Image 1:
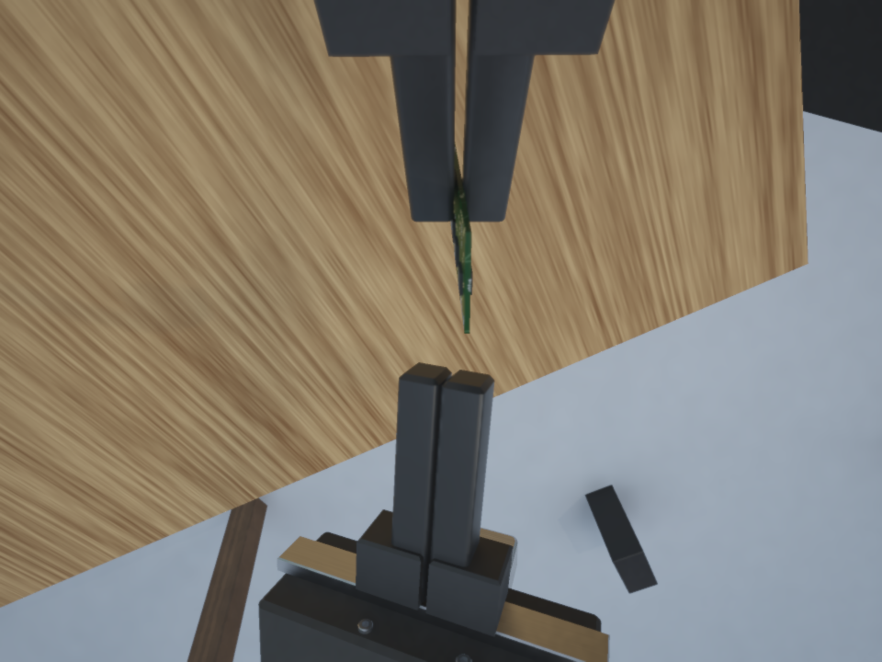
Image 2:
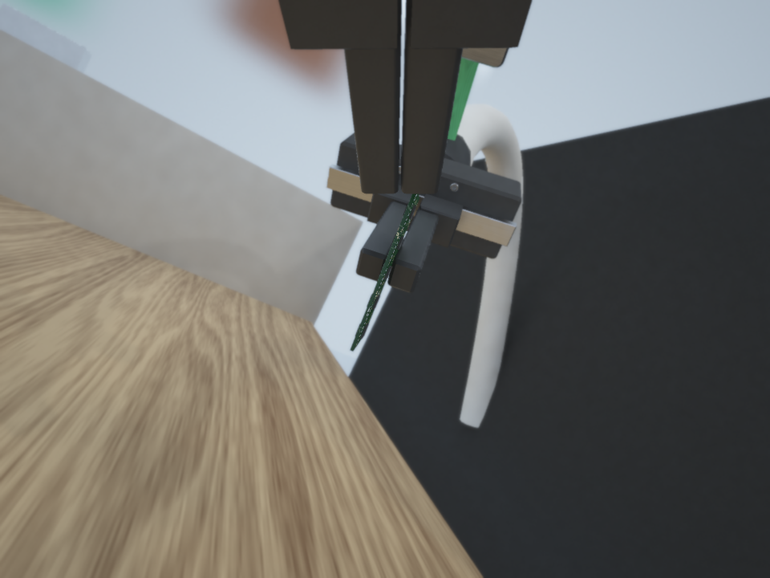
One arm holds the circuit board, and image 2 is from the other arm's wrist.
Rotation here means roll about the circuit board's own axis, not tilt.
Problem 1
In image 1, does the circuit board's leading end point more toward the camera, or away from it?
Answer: Away
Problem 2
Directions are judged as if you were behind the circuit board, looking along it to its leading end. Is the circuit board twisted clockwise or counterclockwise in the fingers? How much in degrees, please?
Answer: 4 degrees counterclockwise
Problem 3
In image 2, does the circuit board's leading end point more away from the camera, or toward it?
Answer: Toward
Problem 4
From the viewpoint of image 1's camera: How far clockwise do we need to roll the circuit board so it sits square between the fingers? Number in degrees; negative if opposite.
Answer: 4
